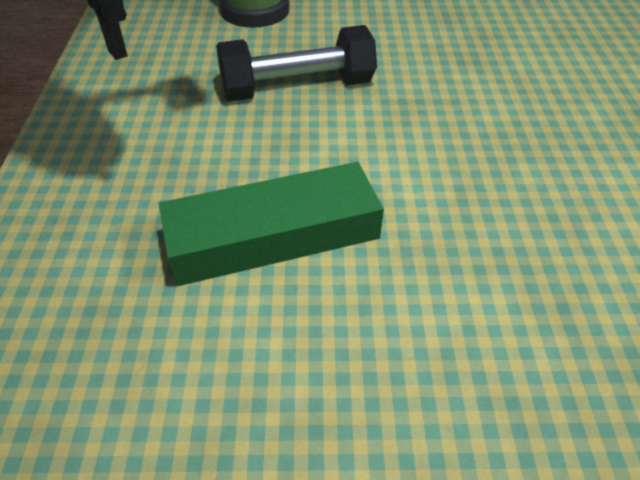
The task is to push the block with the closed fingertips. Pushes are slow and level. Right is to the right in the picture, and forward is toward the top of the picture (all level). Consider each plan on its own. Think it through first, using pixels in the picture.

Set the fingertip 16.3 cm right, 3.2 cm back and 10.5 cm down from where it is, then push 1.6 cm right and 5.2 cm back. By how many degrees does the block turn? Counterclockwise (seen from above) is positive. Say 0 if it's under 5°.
Center of mass: (272, 221)
Path: (319, 178) to (338, 220)
Looking along the push, its line passes 5.6 cm left of the center of mass.
Pushing on the left turns it clockwise.
Answer: -26

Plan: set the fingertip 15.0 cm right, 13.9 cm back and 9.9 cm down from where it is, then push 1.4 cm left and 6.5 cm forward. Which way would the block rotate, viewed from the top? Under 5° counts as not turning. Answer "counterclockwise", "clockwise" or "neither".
Center of mass: (272, 221)
Path: (302, 266) to (287, 206)
Looking along the push, its line passes 1.6 cm right of the center of mass.
Pushing on the right turns it counterclockwise.
Answer: counterclockwise

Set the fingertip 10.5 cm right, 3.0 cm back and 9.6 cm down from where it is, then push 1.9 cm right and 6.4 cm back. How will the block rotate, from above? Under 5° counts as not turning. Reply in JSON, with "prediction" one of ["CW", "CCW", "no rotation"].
Center of mass: (272, 221)
Path: (256, 169) to (273, 221)
Looking along the push, its line passes 0.1 cm left of the center of mass.
That leaves almost no lever to turn it.
Answer: {"prediction": "no rotation"}
